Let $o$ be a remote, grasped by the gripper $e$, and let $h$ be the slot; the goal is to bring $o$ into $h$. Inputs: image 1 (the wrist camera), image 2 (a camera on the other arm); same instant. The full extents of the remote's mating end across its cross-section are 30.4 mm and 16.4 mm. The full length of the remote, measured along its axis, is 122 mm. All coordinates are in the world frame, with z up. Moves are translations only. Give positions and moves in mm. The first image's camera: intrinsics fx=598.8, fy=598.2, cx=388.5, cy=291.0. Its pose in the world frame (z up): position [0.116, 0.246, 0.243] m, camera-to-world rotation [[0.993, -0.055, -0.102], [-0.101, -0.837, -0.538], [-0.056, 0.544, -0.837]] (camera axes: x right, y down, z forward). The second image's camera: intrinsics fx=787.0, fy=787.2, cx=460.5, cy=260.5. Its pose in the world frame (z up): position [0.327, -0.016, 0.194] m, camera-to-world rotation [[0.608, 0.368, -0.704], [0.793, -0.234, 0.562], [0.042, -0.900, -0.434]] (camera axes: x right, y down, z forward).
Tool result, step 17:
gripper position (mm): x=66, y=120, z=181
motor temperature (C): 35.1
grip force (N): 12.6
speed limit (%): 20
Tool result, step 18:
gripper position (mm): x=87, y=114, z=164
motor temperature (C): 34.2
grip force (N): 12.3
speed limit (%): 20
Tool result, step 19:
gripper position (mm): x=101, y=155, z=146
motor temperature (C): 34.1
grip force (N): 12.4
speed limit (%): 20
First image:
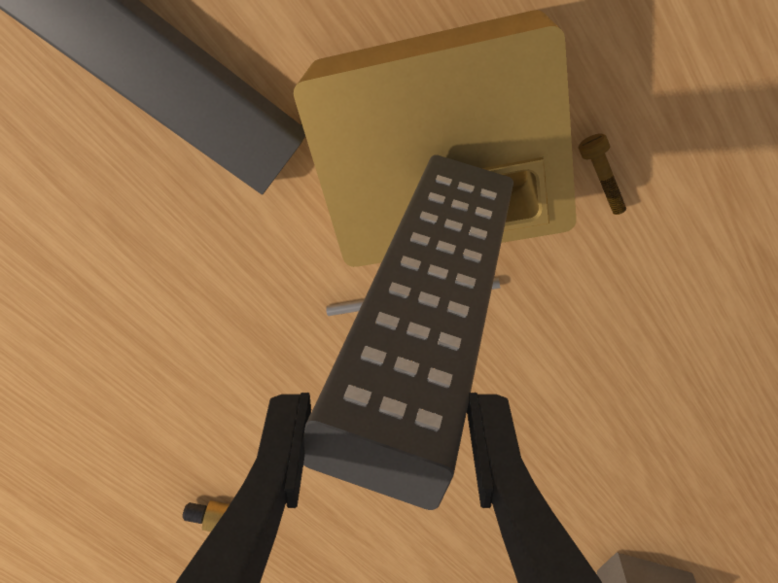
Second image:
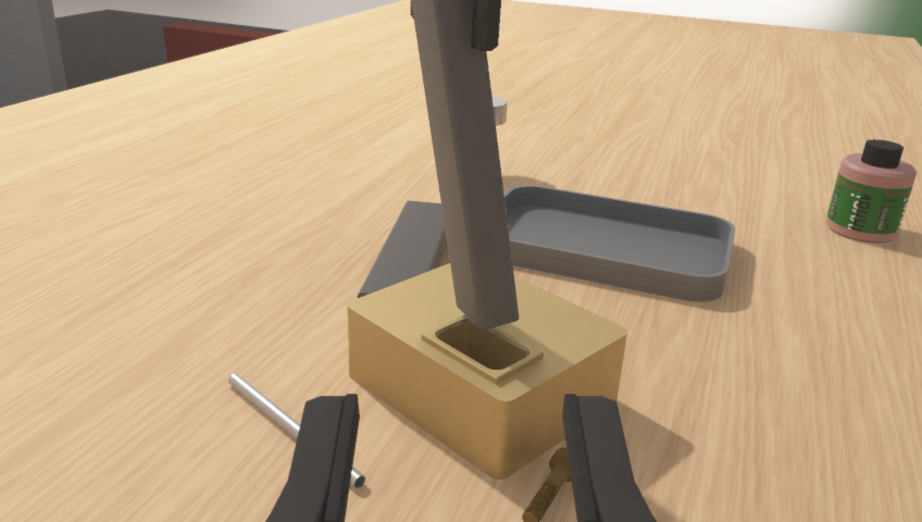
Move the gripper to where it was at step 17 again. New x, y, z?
x=66, y=120, z=181

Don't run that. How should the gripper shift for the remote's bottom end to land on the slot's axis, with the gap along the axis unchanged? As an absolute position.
x=110, y=145, z=146
